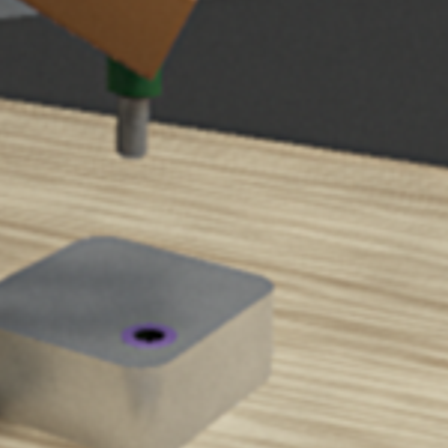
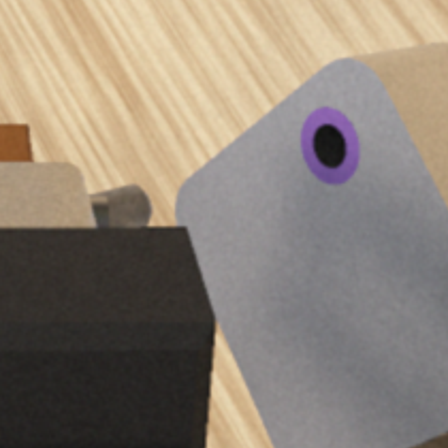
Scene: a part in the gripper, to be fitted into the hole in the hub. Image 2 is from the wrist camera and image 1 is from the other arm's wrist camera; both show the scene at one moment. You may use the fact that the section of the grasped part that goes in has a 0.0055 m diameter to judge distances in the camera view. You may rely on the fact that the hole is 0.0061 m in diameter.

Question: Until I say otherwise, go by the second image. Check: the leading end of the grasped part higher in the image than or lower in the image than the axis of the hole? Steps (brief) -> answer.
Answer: Tip at (143, 204), hole at (329, 146)
Gap along the axis ≈ 33.2 mm
Pushed straight in, it lands at (338, 161)
Its miss has a component of 17.1 px down in the image
Scale that way ≈ 7.58 px/mm
Offset = 17.1 / 7.58 = 2.3 mm
So: lower
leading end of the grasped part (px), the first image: (131, 157)
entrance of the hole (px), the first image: (149, 335)
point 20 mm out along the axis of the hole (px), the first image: (145, 233)
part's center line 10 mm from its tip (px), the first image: (132, 97)
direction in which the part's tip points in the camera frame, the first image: [-0.11, 0.87, 0.49]
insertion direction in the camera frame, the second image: [0.83, -0.13, 0.54]
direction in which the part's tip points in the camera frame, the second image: [0.88, -0.18, 0.45]
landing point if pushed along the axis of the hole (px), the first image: (137, 332)

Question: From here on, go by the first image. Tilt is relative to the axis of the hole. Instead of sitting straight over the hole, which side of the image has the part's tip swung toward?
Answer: Left

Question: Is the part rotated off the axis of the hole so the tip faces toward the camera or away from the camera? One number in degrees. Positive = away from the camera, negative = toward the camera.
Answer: -5
